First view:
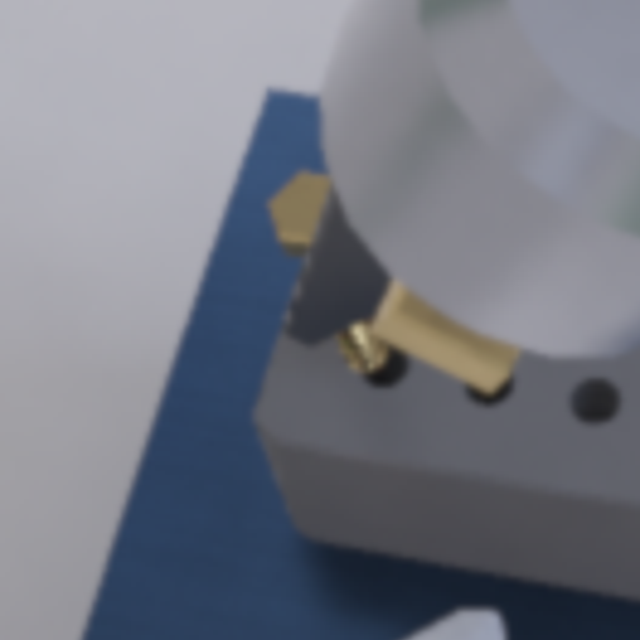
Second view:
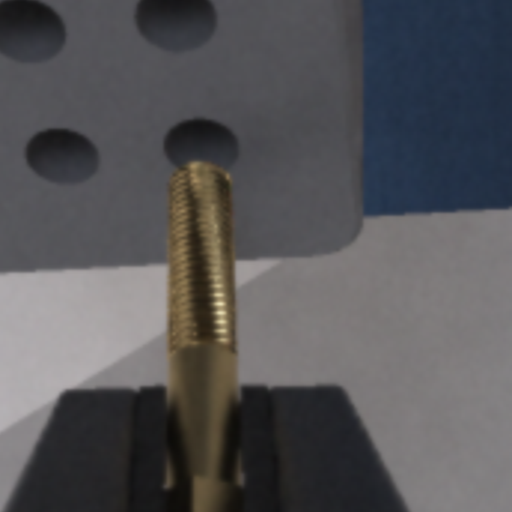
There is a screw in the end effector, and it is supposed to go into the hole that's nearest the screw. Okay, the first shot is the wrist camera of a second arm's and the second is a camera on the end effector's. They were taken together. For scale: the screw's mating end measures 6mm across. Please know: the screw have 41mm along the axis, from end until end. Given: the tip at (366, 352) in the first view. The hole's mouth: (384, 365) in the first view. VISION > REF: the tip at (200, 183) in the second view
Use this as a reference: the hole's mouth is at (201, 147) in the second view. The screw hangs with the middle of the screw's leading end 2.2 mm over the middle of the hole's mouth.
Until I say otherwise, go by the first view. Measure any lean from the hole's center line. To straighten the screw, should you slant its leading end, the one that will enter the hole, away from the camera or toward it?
toward
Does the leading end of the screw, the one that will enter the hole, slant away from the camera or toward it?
away
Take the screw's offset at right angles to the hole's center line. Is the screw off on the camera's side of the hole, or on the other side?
the other side
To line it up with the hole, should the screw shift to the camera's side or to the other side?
the camera's side
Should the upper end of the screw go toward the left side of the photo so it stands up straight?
No
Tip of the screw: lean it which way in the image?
Left
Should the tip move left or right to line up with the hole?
right
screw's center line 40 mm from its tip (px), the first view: (311, 210)
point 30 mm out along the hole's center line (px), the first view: (353, 247)
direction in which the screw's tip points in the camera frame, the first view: [0.03, 0.42, 0.91]
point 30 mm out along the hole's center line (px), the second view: (175, 407)
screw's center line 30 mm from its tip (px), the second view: (203, 448)
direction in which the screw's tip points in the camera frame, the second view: [-0.01, -0.77, 0.64]
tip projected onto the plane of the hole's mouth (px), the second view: (201, 167)
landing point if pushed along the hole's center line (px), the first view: (368, 360)
